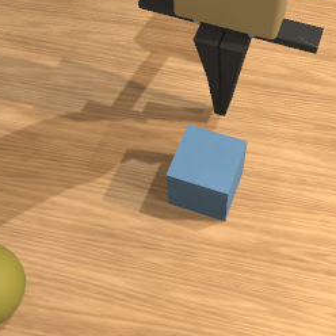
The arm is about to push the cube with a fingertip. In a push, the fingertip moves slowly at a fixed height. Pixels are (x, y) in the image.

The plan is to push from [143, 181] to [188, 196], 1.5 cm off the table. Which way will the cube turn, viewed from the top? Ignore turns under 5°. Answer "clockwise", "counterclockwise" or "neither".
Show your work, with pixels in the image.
In the image, it goes mostly right.
The center of mass is at [207, 173]. Projected to the push's height, it's at [206, 177].
The push's line passes below the center of mass.
Pushing right, below the center of mass, turns it counterclockwise.
Answer: counterclockwise
